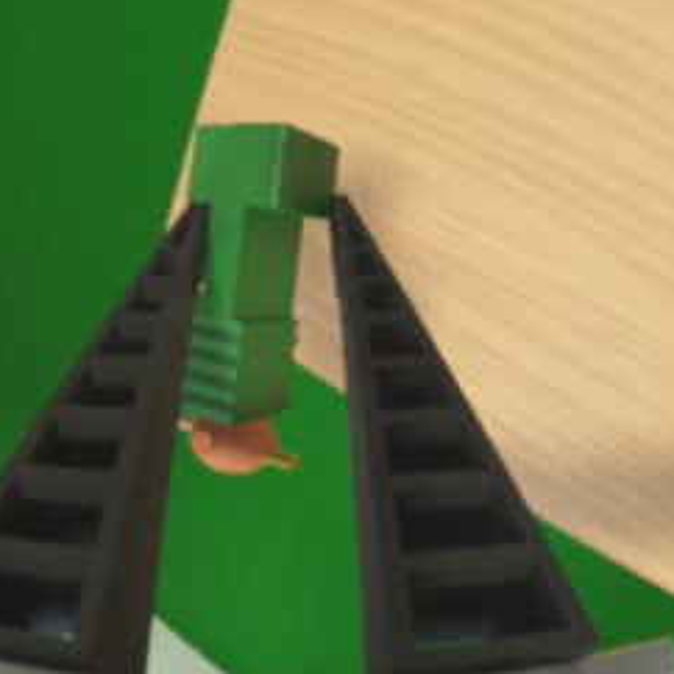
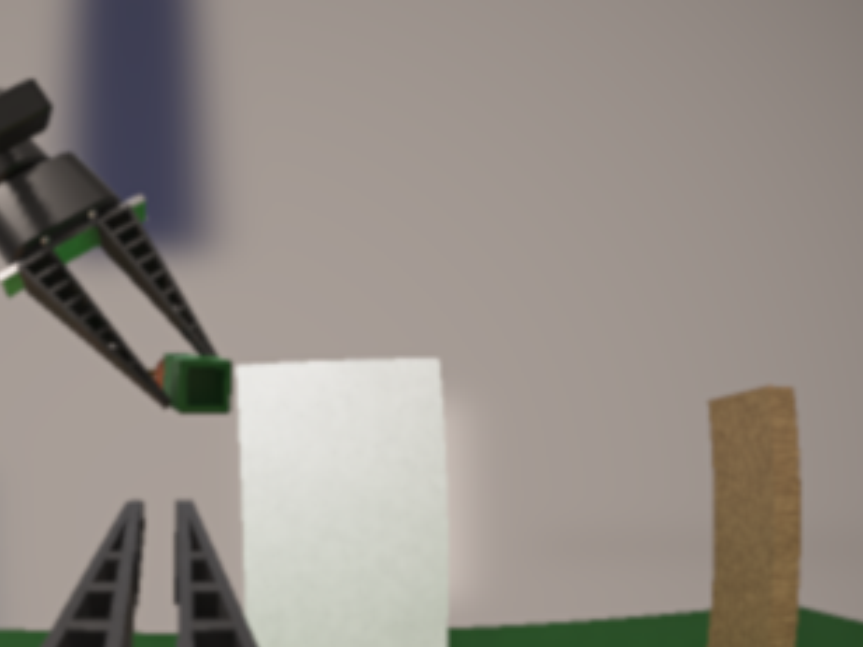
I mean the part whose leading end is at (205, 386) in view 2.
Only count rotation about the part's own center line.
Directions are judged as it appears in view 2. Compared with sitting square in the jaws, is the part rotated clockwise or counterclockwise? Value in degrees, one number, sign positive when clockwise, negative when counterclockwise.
32
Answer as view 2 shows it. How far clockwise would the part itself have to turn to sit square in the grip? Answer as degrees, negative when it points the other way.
-32
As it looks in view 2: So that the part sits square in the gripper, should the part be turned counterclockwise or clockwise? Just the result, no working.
counterclockwise
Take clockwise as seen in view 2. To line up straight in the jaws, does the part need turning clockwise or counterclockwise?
counterclockwise
